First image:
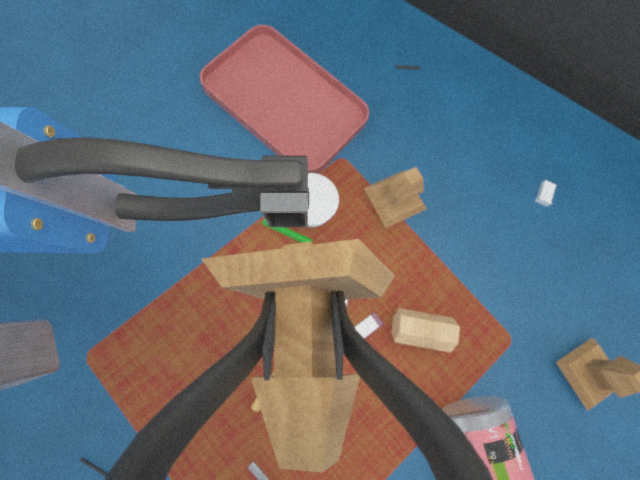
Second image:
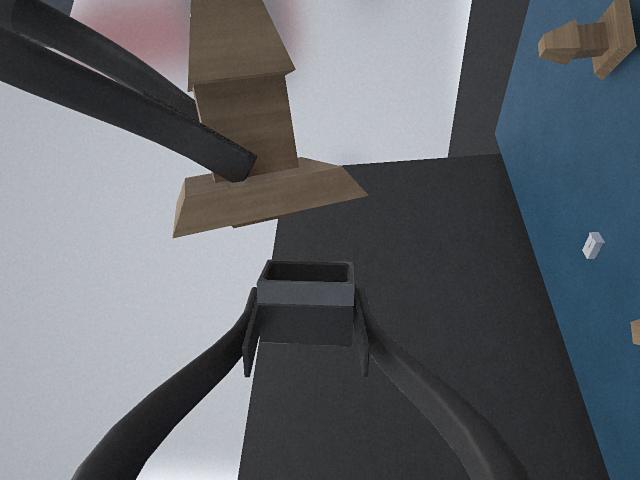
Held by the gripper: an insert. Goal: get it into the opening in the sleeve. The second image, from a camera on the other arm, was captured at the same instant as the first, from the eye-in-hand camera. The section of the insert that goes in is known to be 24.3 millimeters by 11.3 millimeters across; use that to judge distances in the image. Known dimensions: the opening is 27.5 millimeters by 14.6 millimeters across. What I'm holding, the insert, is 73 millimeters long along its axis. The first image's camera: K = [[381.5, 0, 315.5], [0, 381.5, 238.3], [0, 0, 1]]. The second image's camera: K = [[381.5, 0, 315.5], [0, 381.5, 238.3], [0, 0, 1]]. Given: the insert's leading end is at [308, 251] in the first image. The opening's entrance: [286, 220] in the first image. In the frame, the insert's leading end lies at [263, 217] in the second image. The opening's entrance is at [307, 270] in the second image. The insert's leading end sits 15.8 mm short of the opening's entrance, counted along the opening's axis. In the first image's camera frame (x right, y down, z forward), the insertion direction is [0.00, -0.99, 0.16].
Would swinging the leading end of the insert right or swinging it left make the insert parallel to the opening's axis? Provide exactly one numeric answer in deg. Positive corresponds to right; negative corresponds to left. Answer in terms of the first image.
0
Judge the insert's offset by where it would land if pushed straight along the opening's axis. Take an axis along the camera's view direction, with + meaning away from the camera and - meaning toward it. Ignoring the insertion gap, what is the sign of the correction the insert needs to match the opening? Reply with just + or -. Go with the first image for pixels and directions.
+
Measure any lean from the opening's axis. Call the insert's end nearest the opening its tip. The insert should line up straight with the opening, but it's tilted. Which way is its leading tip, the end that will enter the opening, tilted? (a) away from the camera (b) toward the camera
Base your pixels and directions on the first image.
a
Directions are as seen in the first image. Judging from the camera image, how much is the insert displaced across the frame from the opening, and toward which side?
9 mm toward the right
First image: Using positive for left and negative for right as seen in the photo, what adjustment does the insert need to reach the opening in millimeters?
+9 mm
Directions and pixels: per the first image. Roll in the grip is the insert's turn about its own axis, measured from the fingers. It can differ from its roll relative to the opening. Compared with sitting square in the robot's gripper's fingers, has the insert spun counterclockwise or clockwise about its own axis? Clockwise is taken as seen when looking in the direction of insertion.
counterclockwise
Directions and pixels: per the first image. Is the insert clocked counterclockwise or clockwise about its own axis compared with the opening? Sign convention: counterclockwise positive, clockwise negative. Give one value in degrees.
22
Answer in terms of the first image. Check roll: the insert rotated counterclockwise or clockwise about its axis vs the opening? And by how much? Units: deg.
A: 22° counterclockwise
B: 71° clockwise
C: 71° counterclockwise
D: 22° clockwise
A
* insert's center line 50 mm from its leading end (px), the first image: [309, 388]
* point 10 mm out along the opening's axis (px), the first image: [286, 243]
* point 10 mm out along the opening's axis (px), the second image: [307, 243]
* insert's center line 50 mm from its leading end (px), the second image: [234, 66]
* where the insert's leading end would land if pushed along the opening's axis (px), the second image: [265, 258]
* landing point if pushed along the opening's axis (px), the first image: [308, 211]
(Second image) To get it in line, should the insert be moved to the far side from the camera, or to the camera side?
To the camera side, 12 mm.
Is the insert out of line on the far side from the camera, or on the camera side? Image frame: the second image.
On the far side from the camera, 12 mm.
